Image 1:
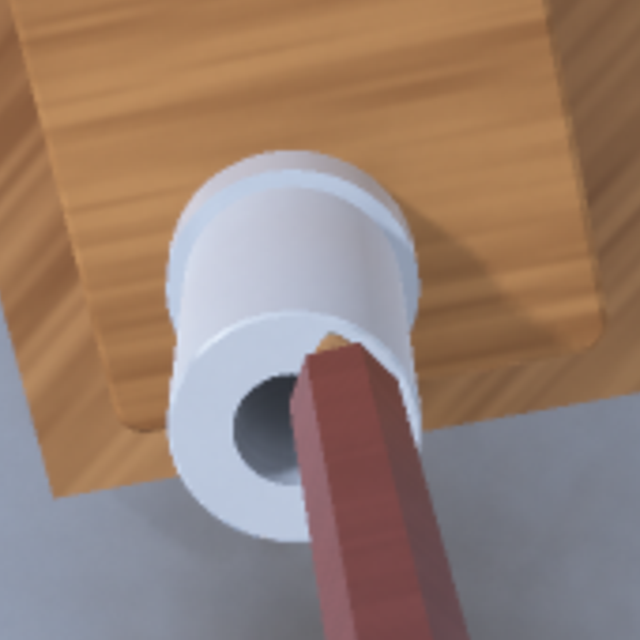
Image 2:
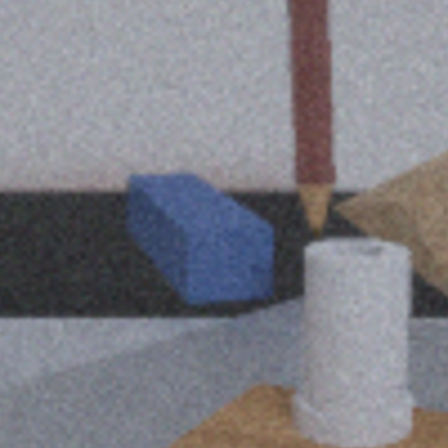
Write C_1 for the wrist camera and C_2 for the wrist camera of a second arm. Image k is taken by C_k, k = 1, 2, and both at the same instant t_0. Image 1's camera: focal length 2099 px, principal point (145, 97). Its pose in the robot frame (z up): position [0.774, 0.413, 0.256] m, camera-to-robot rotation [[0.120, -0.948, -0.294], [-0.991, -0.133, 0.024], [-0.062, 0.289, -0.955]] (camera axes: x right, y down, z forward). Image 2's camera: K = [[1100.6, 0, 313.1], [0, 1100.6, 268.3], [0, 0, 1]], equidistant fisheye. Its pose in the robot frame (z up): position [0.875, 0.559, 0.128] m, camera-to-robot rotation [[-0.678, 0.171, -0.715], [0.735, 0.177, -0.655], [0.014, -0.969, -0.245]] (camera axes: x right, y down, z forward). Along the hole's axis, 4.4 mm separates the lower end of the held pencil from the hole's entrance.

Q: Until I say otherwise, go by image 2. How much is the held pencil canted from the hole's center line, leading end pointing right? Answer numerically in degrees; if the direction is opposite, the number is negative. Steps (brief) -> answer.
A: Leading end at (316, 238)
30 mm back along its center line: (311, 104)
If it were straight, that would be at (318, 104)
The difference has a component of 7.1 px left
At about 4.57 px/mm, that's 7.1 / 4.57 = 1.6 mm
Its back end leans asin(1.6 / 30) = 3° that way, so its leading end points right
Final answer: 3
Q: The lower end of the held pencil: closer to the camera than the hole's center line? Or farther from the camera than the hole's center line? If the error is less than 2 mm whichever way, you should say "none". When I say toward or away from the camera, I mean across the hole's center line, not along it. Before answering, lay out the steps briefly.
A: Image 2: leading end at (316, 238), hole at (357, 250)
Image 1: leading end at (331, 335), hole at (294, 430)
Let g be the gap along the axis, d the offset away from image 2's camera, and s the offset to the right in image 2
s ≈ -9.4 mm
In image 2 it looks 2.4 mm out along the axis: 0.97 g + 0.23 d = 2.4
In image 1 it looks -8.7 mm out along the axis: 0.43 g + 0.76 d + 0.48 s = -8.7
Solving: g = 4.4 mm, d = -8.0 mm
Final answer: Closer
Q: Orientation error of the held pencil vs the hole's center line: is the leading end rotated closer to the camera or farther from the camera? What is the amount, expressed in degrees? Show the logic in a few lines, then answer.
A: If it were straight, the held pencil would be seen about 77° from end-on
It's seen about 79° from end-on
Its back end leans 79 - 77 = 2° farther from the camera, so its leading end points closer to the camera
Final answer: 2° closer
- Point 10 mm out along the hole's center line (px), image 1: (294, 477)
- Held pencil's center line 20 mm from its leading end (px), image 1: (351, 429)
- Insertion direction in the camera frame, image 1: [0.06, -0.29, 0.96]
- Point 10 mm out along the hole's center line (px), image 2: (358, 207)
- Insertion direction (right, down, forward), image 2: [-0.01, 0.97, 0.25]
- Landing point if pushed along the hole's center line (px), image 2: (316, 257)
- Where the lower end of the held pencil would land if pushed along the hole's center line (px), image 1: (330, 317)
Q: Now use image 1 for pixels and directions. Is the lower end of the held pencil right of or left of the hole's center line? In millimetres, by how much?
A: 3.8 mm right
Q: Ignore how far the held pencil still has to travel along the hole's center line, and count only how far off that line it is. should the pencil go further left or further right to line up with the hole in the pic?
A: further left
